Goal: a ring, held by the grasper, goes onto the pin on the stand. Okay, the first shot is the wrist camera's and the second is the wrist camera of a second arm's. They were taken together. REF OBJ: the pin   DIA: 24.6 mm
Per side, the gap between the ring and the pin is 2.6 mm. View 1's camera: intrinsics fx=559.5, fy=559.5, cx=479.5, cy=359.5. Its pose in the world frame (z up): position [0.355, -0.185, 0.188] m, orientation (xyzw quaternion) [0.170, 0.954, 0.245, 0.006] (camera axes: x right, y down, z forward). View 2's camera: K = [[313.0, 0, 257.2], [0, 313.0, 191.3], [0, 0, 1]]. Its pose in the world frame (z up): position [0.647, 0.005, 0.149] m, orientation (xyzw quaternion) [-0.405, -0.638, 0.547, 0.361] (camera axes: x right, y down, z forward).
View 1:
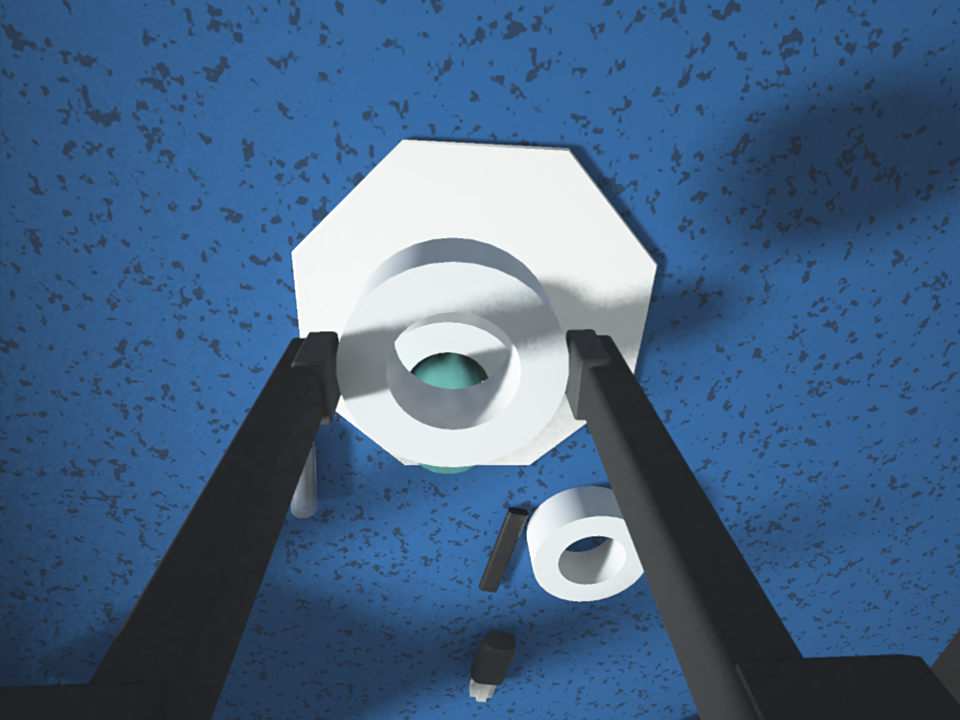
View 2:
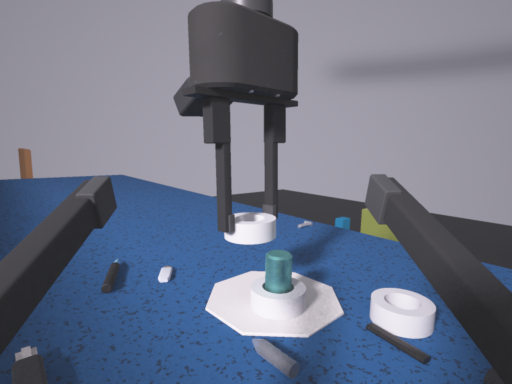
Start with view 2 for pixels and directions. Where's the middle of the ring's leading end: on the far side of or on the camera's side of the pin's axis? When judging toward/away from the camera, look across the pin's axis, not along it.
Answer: far side
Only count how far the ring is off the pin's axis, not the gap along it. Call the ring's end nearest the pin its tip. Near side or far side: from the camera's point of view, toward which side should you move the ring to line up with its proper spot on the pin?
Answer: Near side
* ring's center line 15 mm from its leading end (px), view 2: (250, 221)
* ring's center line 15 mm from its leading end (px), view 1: (453, 365)
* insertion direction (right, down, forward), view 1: [-0.07, -0.47, 0.88]
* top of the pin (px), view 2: (279, 253)
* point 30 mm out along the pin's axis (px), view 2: (279, 221)
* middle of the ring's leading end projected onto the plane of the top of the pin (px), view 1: (452, 325)
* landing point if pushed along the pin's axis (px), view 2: (250, 243)
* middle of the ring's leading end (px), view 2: (250, 236)
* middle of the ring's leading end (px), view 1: (453, 337)
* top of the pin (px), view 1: (449, 445)
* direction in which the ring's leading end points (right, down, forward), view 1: [-0.05, -0.46, 0.89]
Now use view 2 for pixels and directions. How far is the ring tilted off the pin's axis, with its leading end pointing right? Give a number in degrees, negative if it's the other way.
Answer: 2
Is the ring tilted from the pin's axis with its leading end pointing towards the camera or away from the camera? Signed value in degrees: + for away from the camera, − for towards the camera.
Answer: 1
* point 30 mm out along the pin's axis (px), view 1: (452, 518)
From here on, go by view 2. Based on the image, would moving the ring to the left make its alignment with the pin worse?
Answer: Yes
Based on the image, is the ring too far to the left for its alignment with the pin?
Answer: Yes
